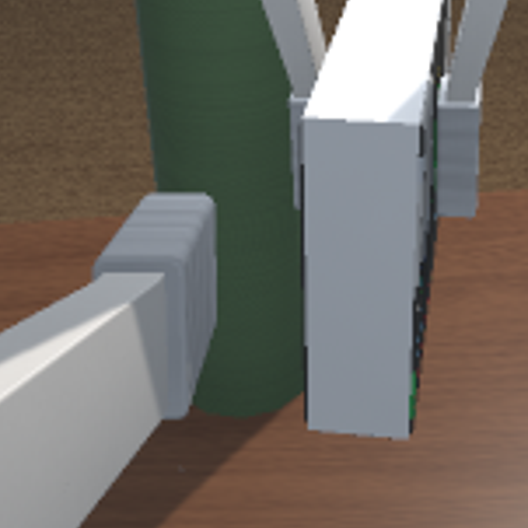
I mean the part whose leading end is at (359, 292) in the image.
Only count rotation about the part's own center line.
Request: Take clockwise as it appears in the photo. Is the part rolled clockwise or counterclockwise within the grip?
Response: clockwise
